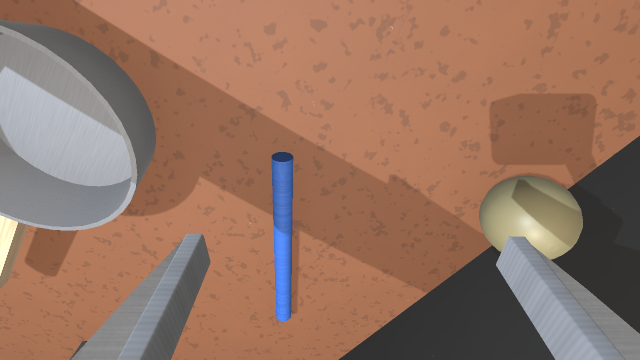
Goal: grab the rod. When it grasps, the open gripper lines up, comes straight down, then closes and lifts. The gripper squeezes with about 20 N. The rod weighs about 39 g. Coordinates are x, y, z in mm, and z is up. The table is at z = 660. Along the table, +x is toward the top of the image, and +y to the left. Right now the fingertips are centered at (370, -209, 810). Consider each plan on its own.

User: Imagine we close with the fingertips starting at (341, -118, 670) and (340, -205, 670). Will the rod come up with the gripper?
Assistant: No

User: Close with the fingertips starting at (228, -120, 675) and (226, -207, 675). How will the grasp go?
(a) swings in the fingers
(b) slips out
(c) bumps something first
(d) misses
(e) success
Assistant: b

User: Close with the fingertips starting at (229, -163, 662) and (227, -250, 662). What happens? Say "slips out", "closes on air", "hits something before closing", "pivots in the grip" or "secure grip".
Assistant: hits something before closing
